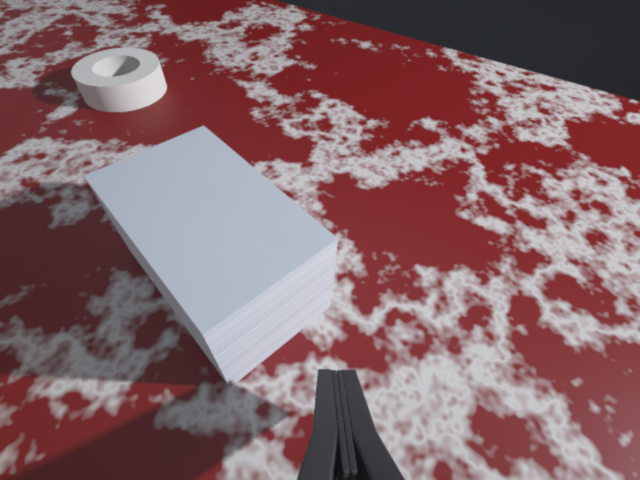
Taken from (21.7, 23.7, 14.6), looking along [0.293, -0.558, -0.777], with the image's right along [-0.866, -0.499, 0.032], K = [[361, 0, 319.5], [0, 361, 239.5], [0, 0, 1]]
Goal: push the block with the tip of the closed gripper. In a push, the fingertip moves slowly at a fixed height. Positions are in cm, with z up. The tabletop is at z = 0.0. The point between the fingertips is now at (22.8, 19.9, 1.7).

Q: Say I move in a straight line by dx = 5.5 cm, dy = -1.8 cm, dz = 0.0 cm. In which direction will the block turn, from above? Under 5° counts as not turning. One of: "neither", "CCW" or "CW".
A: neither

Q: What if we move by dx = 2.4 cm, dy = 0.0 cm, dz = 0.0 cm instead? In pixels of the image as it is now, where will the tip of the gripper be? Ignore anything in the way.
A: (278, 354)

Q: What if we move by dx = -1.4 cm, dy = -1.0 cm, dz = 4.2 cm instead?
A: (413, 336)
